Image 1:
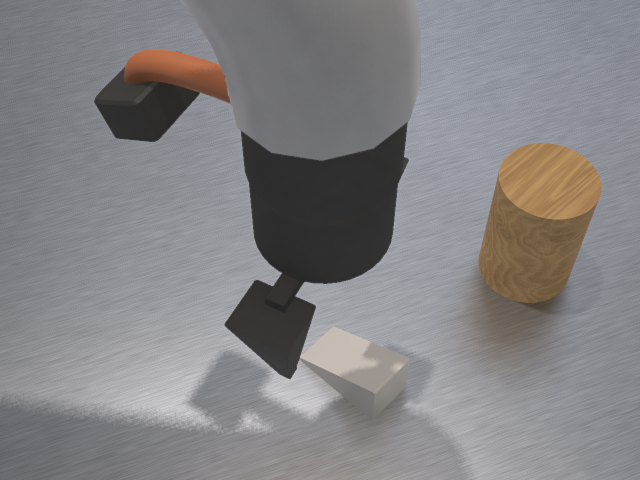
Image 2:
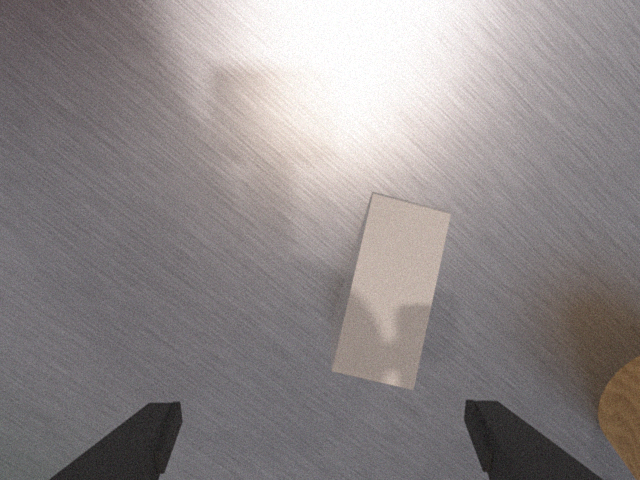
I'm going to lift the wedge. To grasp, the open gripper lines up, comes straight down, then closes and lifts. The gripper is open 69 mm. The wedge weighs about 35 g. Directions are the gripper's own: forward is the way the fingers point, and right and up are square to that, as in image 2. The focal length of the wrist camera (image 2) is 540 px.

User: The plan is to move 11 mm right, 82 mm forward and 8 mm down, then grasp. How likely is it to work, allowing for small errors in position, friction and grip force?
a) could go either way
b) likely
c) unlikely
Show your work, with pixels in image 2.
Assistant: Open fingertips: (261, 292) and (438, 291)
Their height above the table: 17 mm
Way in: clear.
The fingers overlap it by 6 mm from their tips.
Width at the pads: 32 mm
Once gripped, the pads press on it about 15° from head-on.
Weight: about 35 g
Center of mass: (383, 302), 7 mm horizontally from the middle of where it's gripped
The pads can hold that.
Answer: b
